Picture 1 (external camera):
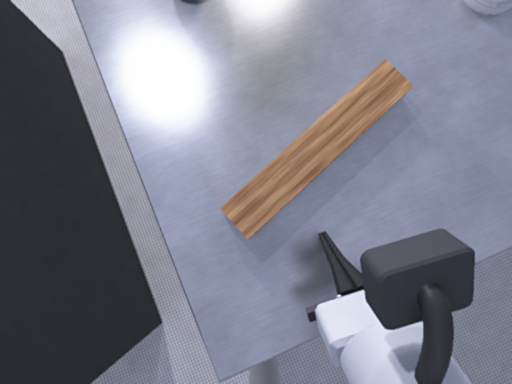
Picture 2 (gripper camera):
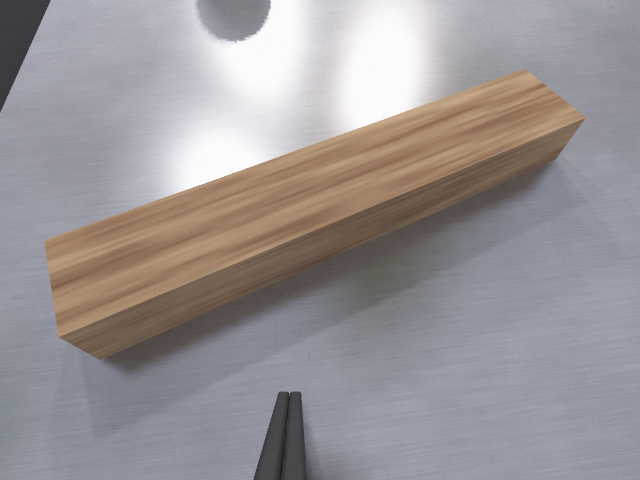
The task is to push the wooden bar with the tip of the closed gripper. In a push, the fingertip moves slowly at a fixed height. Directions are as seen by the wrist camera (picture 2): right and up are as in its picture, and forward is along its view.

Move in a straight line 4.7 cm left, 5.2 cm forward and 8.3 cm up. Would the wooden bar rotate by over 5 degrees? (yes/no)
yes

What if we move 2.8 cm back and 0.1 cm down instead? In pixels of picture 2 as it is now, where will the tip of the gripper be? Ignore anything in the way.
[282, 451]
